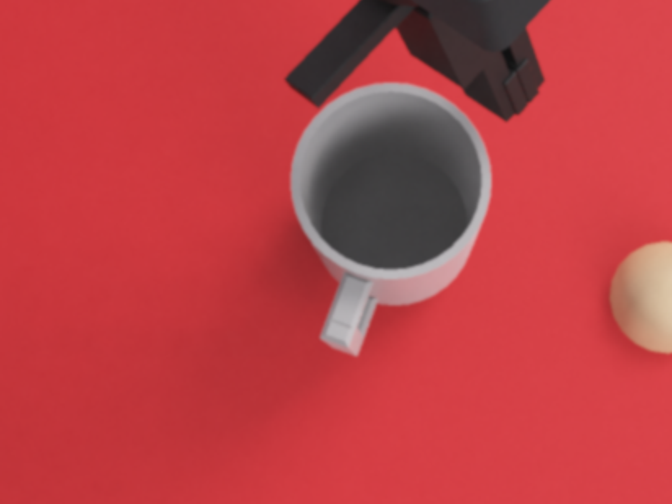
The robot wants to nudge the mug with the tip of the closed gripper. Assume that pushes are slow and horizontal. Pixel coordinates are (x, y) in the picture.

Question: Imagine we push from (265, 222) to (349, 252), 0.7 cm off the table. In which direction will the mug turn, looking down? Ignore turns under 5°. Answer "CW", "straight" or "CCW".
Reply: CCW

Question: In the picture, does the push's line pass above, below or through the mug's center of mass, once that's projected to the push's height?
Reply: Below it

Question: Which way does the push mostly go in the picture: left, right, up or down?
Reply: right
